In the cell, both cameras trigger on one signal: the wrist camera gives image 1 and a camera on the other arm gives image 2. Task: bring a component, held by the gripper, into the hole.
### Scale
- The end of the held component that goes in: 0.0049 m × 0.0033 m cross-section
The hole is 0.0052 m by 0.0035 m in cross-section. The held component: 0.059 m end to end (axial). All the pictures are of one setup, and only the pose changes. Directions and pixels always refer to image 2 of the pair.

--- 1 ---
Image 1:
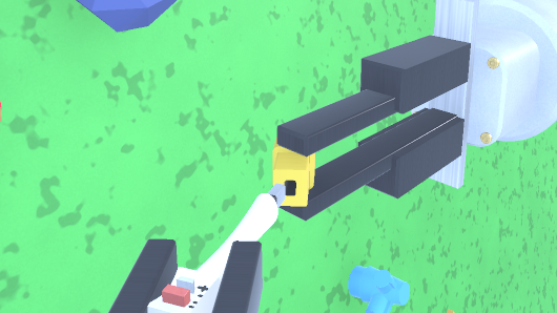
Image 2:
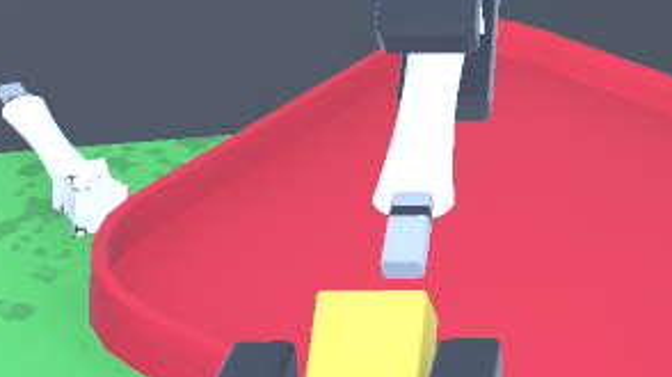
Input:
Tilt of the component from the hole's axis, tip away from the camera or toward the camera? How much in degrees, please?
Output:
Toward, 17°
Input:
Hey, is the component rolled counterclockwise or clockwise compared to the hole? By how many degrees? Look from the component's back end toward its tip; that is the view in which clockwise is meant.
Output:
Counterclockwise, 1°
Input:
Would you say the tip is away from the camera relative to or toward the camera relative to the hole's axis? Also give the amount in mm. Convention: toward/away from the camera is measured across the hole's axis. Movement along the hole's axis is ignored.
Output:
Away, 2.1 mm
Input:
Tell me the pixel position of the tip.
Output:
(402, 270)
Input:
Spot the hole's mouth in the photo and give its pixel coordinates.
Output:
(379, 306)

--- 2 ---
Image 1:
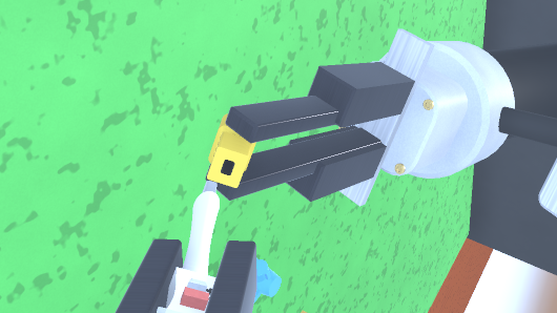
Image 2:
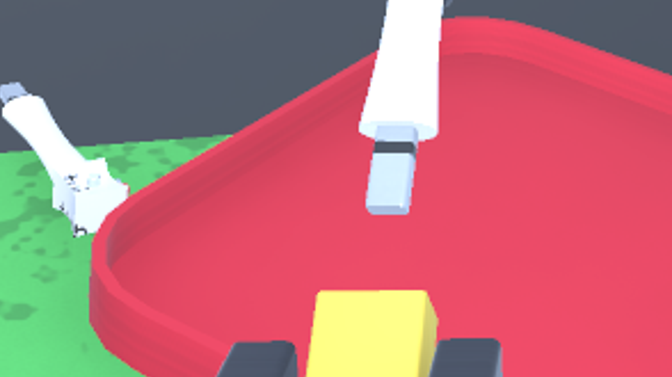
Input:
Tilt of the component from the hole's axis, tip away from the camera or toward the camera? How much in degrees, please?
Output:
Away, 4°
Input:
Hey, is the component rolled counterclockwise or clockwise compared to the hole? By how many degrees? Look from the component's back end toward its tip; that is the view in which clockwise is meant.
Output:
Clockwise, 1°
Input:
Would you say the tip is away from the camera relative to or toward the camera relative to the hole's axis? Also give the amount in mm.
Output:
Away, 3.6 mm
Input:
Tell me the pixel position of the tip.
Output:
(386, 210)
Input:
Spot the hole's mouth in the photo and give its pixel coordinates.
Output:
(379, 306)

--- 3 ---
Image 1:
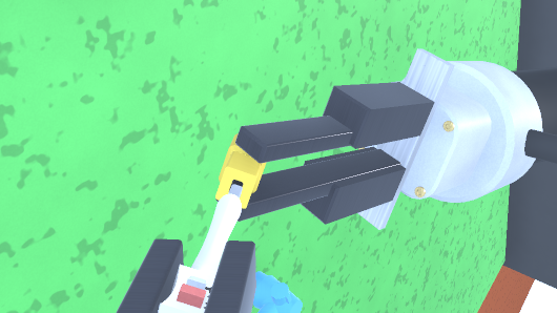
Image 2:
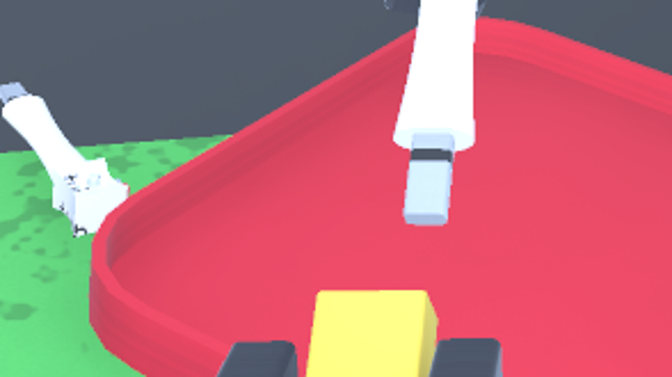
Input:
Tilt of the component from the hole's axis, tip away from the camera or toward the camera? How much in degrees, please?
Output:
Toward, 1°
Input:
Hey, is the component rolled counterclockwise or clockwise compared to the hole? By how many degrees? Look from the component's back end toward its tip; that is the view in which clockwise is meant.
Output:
Counterclockwise, 2°
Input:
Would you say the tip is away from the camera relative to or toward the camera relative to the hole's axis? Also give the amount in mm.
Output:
Toward, 1.2 mm
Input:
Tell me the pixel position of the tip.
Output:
(425, 219)
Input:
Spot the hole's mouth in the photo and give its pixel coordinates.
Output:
(379, 306)
